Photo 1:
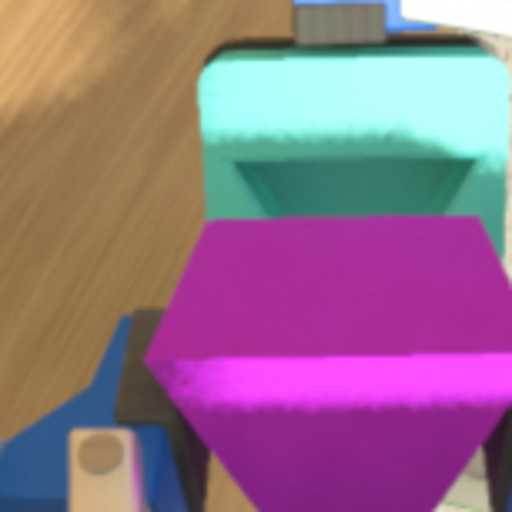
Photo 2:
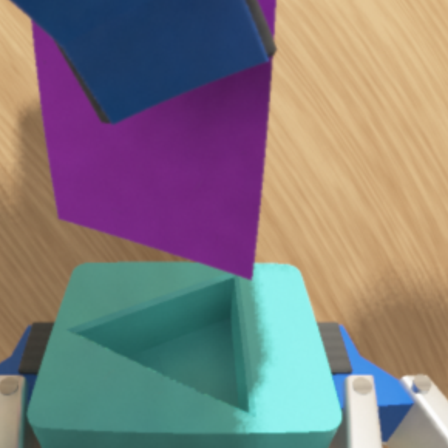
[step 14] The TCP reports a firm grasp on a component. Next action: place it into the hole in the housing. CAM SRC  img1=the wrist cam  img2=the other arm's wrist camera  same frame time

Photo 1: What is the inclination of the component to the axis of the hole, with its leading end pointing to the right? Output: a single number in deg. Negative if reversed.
0
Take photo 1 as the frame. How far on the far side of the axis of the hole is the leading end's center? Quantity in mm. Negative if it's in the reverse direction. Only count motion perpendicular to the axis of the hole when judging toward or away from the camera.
1.2
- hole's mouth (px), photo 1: (356, 229)
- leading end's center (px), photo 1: (344, 291)
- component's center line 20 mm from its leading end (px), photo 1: (344, 349)
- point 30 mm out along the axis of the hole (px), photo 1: (361, 294)
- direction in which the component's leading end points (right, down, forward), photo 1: [0.00, -0.36, 0.93]
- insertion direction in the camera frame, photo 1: [0.00, -0.36, 0.93]
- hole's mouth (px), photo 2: (185, 330)
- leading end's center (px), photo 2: (178, 216)
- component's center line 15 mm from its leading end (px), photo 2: (177, 135)
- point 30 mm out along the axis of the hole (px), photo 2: (185, 199)
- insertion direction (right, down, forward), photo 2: [0.00, 0.74, 0.68]
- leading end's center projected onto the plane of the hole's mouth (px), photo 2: (179, 323)
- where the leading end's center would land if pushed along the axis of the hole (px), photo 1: (342, 237)
